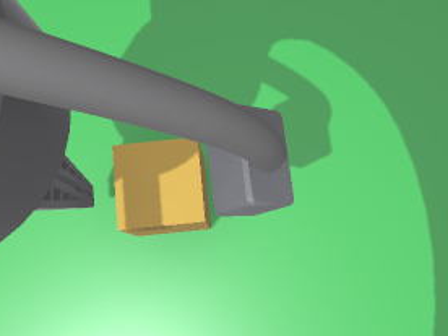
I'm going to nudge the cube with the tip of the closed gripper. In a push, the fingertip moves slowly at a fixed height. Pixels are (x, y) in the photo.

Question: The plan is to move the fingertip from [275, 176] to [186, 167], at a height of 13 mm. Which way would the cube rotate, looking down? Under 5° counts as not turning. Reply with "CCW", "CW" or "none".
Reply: CCW
